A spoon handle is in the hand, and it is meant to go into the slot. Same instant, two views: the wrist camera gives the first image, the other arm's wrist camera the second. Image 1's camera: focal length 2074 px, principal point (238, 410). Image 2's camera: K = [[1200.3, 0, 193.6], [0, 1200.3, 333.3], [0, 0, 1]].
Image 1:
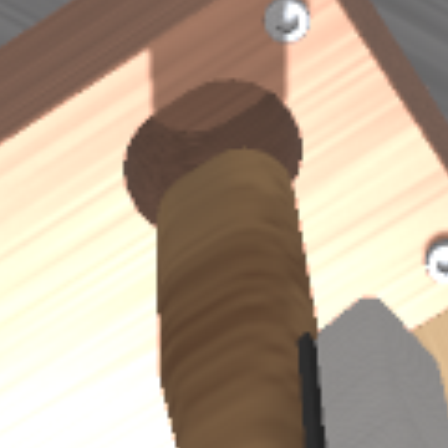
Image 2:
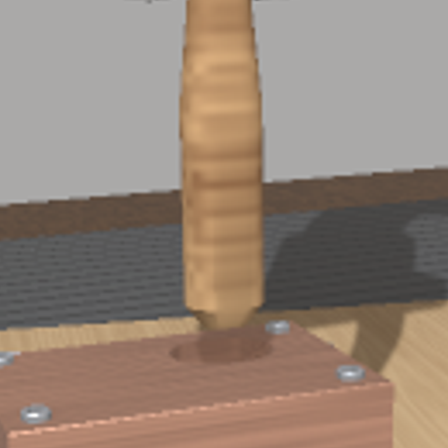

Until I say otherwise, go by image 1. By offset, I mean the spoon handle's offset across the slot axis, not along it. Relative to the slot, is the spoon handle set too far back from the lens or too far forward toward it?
Too far back from the lens, 1.7 mm.
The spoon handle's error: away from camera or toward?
Away from the camera.
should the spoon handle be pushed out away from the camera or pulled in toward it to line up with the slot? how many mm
pulled in toward the camera, 1.7 mm
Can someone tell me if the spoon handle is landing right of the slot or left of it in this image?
It's landing right of it.
